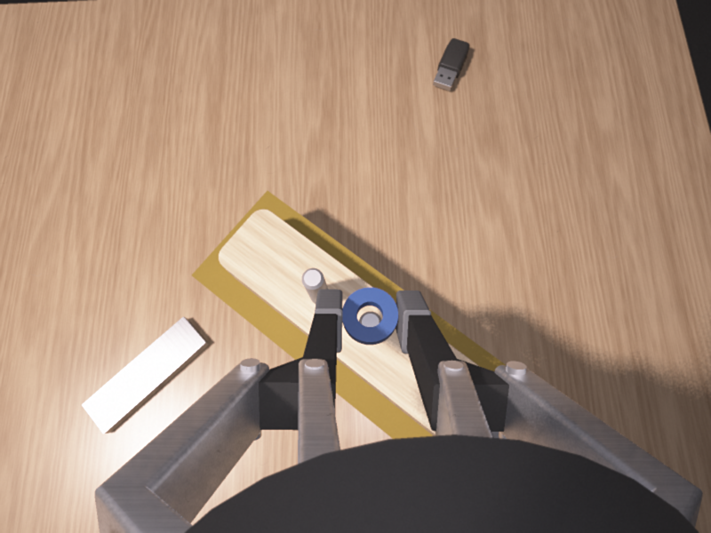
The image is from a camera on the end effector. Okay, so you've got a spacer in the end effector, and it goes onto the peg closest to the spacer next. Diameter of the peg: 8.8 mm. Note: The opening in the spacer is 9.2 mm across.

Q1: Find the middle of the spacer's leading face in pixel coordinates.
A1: (369, 318)
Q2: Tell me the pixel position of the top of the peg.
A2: (370, 322)
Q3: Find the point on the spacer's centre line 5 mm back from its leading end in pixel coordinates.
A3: (369, 314)
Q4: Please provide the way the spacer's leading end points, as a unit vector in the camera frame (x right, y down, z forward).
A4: [0.02, 0.35, 0.94]
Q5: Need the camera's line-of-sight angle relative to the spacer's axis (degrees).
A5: 15
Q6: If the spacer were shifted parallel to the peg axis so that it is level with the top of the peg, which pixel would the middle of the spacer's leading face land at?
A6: (369, 321)
